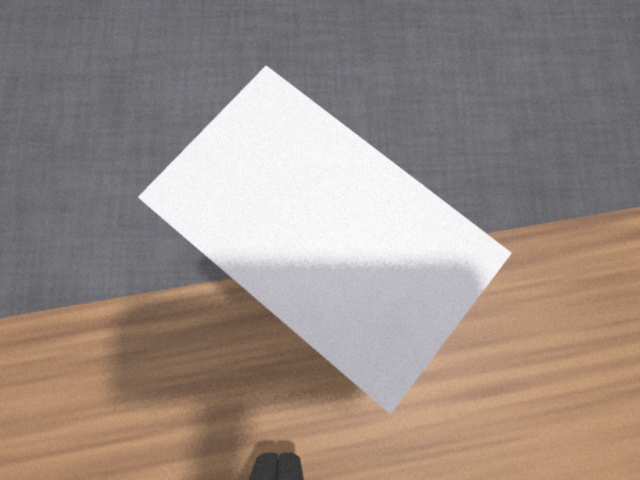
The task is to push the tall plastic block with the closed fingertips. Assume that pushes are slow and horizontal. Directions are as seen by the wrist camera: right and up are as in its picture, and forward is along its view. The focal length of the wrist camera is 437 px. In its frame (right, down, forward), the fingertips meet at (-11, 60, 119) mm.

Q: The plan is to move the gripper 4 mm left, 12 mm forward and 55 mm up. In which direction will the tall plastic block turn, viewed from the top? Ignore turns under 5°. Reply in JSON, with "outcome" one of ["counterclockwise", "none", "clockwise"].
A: {"outcome": "clockwise"}

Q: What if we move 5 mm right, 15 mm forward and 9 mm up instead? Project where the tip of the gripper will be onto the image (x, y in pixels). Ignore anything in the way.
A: (299, 406)

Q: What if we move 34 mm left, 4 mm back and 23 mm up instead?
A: (149, 379)

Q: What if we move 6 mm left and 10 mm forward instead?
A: (261, 441)

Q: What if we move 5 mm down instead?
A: (278, 475)

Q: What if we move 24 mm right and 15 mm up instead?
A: (368, 404)
